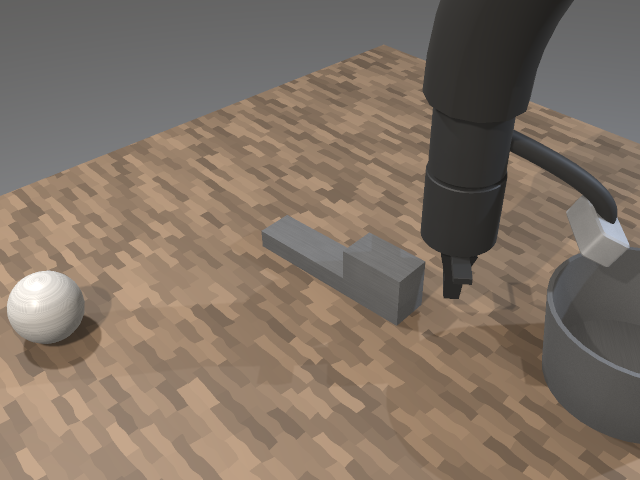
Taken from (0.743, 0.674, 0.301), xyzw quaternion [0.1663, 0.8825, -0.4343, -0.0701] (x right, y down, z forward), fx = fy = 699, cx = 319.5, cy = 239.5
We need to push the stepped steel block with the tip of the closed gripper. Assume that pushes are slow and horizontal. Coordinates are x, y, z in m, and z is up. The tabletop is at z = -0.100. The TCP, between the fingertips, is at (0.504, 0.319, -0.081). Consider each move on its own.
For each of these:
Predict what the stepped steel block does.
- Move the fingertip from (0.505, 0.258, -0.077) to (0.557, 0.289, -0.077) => It slides, and turns clockwise by about 25° (seen from above).
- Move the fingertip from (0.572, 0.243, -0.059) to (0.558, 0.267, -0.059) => It slides along with almost no turn.
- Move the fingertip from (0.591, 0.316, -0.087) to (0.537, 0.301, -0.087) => It slides, and turns counterclockwise by about 20° (seen from above).
